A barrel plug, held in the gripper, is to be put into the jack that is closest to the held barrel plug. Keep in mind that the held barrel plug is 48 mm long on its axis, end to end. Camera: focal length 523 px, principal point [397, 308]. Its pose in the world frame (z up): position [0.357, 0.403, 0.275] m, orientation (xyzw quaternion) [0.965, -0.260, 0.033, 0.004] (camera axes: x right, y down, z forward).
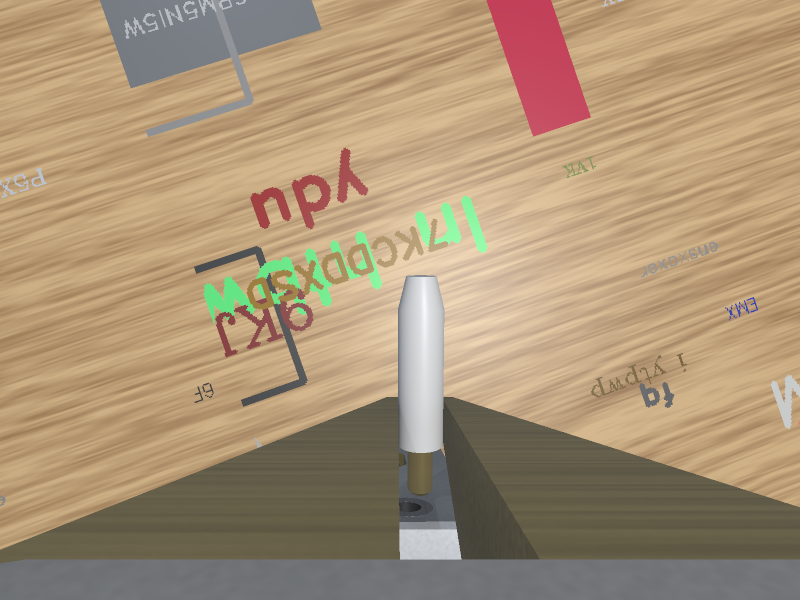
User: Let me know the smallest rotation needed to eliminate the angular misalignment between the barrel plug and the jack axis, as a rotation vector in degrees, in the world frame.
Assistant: [-7, 4, -2]

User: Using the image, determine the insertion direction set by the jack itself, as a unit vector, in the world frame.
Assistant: [-0.52, -0.85, 0.00]

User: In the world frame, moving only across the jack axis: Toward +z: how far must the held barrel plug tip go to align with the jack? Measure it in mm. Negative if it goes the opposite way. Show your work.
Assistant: Move to the right ≈ -2.7 mm, along [0.85, -0.52, 0.11]
Move away from the viewer ≈ -4.1 mm, along [0.09, -0.05, -0.99]
z: -2.7 × 0.11 + -4.1 × -0.99 = 3.8 mm
So: 3.8

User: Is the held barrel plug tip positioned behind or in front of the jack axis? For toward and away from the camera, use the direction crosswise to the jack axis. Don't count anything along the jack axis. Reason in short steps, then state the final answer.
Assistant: Tip at [420, 491], jack at [407, 506]
Gap along the axis ≈ 2.0 mm
Pushed straight in, it lands at [419, 500]
Its miss has a component of 6.8 px away from the viewer
Scale that way ≈ 1.67 px/mm
Offset = 6.8 / 1.67 = 4.1 mm
So: behind

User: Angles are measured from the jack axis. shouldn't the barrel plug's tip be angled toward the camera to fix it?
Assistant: yes

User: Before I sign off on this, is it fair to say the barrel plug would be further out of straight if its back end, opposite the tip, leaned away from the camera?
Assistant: No

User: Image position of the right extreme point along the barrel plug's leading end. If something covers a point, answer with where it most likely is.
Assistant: [428, 491]

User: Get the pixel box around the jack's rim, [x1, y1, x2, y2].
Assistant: [393, 502, 421, 512]

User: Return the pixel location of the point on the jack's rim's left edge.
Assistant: [393, 506]

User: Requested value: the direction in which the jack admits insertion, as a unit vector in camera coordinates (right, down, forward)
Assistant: [-0.02, 1.00, -0.01]
